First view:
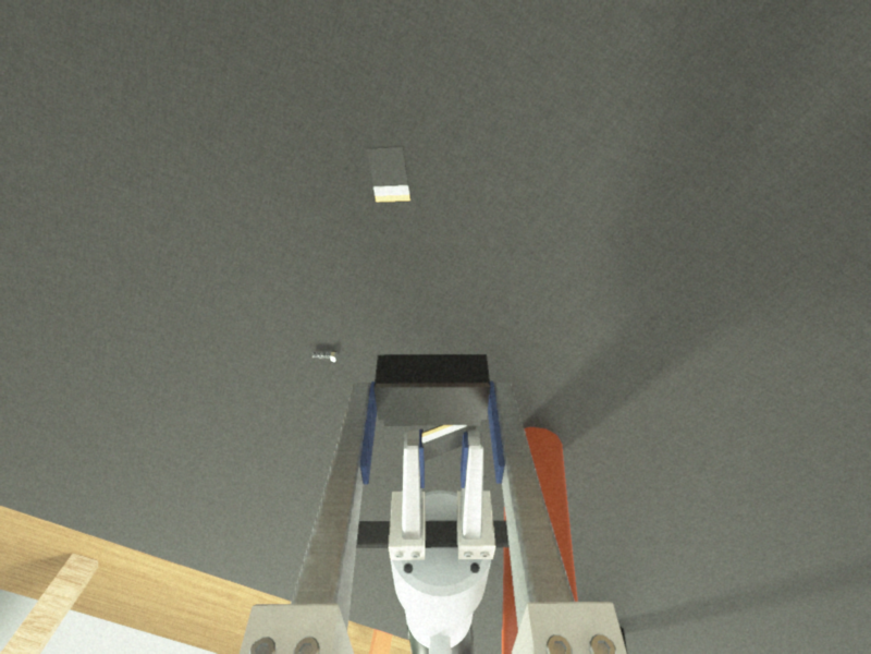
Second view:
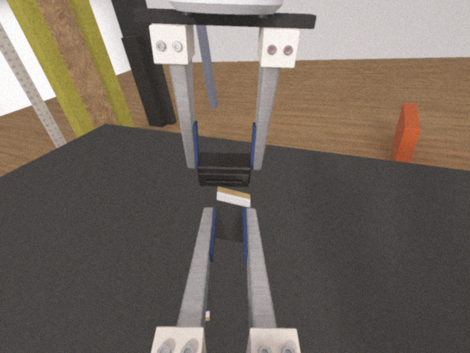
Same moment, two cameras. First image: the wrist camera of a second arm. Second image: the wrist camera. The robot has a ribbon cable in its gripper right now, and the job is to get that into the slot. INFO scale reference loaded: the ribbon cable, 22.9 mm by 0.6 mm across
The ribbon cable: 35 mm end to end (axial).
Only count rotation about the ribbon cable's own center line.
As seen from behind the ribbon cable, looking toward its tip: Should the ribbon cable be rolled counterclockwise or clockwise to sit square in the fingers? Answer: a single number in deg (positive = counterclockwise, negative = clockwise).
+22
